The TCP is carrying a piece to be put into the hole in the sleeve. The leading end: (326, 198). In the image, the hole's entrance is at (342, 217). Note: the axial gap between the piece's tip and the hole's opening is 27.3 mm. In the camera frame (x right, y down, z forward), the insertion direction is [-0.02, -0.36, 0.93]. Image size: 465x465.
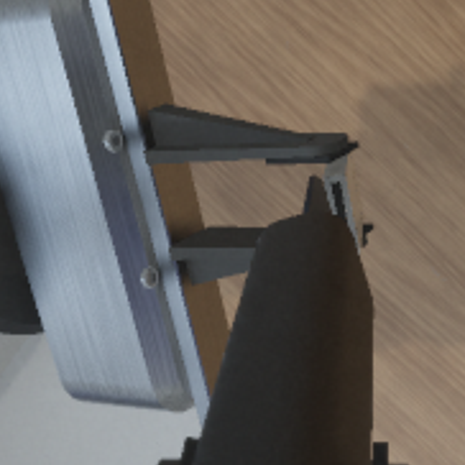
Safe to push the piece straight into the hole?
No. Tilt the piece's tail end 2.9° nearer to the camera, pivoting on its leading end. Turn it 5.9° clockwise, as seen from its tail end. Shift the piece 3.5 mm to the right and 10.9 mm further from the camera. Then guide it straight in.
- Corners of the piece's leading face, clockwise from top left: (319, 180), (322, 179), (333, 216), (331, 217)
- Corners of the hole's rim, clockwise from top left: (330, 183), (340, 181), (353, 250), (344, 251)
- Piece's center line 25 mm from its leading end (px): (319, 249)
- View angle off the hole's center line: 16.4°
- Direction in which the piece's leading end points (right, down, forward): [-0.03, -0.41, 0.91]
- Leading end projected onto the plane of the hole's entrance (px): (333, 162)
